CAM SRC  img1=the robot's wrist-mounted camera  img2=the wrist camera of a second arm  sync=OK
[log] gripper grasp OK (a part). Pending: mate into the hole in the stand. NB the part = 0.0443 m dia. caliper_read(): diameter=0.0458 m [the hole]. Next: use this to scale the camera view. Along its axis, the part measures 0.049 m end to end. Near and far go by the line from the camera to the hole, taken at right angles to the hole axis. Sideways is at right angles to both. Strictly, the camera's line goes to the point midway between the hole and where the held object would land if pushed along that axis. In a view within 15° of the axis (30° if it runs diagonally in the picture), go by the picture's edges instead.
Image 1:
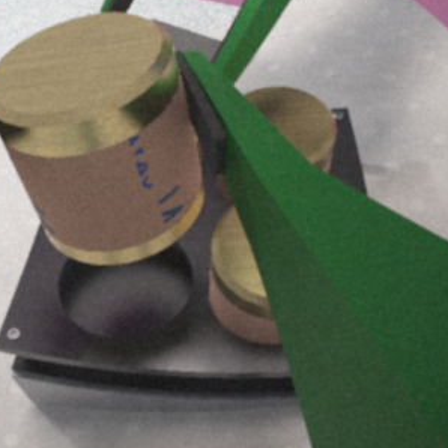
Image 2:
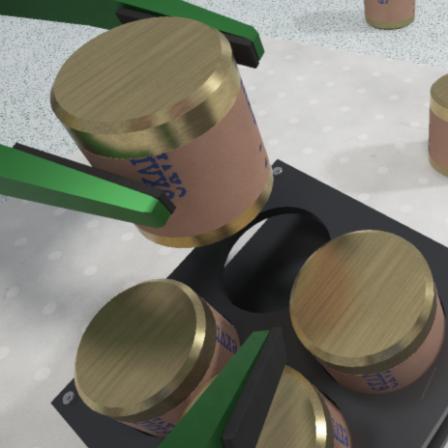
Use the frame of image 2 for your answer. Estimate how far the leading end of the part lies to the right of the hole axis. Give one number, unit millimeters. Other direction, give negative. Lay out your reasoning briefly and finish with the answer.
Leading end at (204, 192), hole at (273, 256)
Gap along the axis ≈ 47.2 mm
Pushed straight in, it lands at (262, 263)
Its miss has a component of 13.3 px left
Scale that way ≈ 2.69 px/mm
Offset = 13.3 / 2.69 = 4.9 mm
Answer: -4.9
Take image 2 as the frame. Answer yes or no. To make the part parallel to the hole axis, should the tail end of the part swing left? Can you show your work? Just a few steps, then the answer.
Leading end at (204, 192)
30 mm back along its center line: (168, 121)
If it were straight, that would be at (152, 128)
The difference has a component of 17.0 px right
At about 3.83 px/mm, that's 17.0 / 3.83 = 4.4 mm
Its tail end leans asin(4.4 / 30) = 8° that way, so its leading end points left
Answer: Yes
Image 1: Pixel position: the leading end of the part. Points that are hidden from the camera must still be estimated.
(123, 204)
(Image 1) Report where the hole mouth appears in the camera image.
(125, 279)
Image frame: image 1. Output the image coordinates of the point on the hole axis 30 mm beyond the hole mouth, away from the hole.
(115, 231)
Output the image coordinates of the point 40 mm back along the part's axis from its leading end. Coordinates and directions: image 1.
(84, 88)
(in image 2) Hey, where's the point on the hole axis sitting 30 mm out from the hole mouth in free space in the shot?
(241, 214)
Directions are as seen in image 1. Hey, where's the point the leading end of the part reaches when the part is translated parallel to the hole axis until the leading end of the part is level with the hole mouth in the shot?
(137, 285)
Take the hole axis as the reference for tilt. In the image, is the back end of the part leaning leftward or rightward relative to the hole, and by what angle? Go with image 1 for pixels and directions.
Leftward, 6°
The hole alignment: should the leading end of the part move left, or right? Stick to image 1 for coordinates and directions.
Left
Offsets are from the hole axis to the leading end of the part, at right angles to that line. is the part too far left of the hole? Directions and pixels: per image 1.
no
